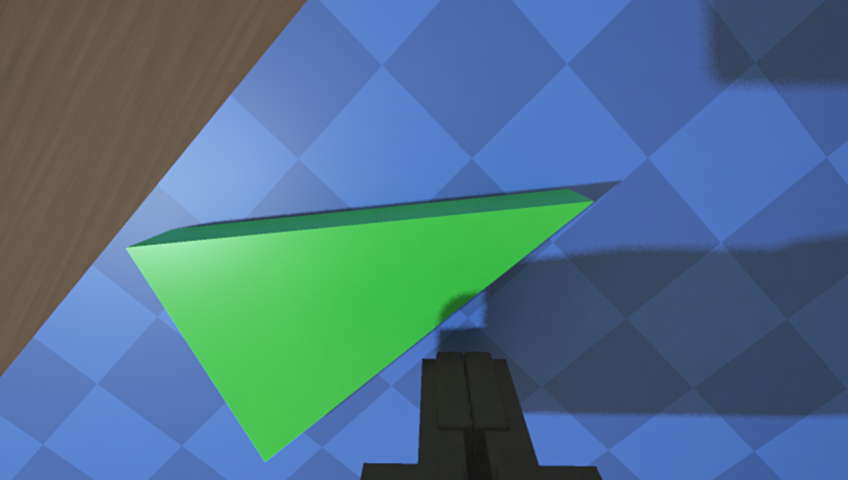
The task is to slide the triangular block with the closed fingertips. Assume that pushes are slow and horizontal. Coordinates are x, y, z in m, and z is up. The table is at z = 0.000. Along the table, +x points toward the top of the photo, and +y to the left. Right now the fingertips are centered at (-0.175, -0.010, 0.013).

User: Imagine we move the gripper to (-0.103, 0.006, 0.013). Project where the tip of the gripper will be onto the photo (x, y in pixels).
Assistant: (410, 141)

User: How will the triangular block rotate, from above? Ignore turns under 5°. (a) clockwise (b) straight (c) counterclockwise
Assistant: c
